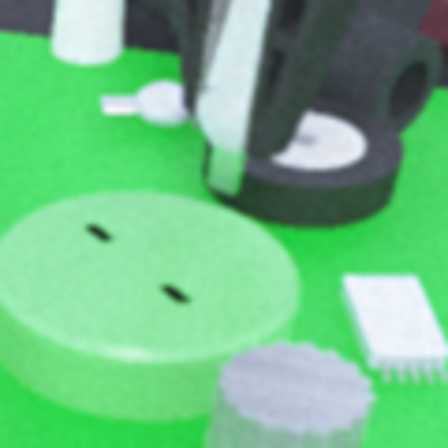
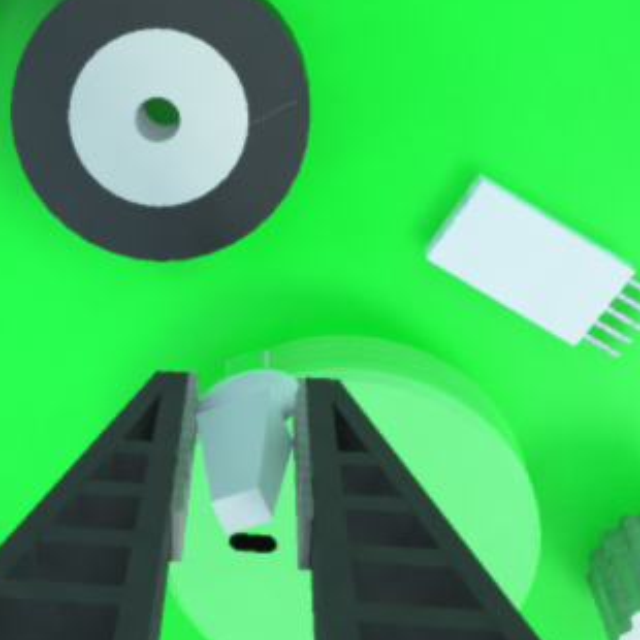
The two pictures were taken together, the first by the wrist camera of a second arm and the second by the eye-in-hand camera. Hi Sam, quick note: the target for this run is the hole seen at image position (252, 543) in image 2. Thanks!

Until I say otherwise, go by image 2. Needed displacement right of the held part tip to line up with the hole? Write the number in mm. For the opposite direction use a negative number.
+3.4
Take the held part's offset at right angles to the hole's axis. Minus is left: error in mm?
-3.4 mm
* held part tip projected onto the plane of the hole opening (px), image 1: [221, 189]
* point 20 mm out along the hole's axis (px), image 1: [108, 134]
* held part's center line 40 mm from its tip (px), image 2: [242, 500]
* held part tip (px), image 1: [222, 187]
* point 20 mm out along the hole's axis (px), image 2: [246, 619]
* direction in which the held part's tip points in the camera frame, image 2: [0.14, -0.37, 0.92]
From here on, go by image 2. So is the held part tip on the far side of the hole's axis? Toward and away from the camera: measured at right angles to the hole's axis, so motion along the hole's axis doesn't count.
no
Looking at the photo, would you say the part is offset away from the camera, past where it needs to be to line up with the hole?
No
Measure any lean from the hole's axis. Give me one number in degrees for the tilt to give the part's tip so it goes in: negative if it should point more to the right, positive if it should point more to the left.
-2°
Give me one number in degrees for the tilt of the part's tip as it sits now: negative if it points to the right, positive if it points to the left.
+2°
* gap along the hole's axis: 0.5 mm
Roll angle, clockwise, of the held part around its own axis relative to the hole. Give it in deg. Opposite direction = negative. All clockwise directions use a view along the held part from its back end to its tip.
-24
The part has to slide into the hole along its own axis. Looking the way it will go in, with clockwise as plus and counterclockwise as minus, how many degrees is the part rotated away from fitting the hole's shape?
-24°
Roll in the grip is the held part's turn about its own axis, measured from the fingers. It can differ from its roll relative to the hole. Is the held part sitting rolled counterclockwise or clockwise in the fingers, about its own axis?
counterclockwise
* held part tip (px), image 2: [247, 360]
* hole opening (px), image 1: [98, 232]
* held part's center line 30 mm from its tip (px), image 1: [249, 41]
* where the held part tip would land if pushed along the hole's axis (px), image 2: [247, 359]
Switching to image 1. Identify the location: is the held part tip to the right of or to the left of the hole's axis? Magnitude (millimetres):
right, 22.5 mm
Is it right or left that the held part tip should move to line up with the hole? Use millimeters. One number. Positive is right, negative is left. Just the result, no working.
-22.5
